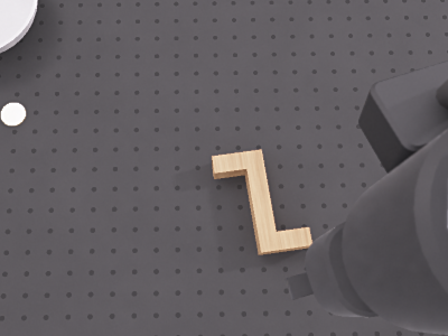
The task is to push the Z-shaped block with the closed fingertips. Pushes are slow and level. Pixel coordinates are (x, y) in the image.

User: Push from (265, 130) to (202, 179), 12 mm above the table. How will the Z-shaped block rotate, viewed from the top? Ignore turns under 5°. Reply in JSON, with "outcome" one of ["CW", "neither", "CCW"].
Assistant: {"outcome": "CCW"}
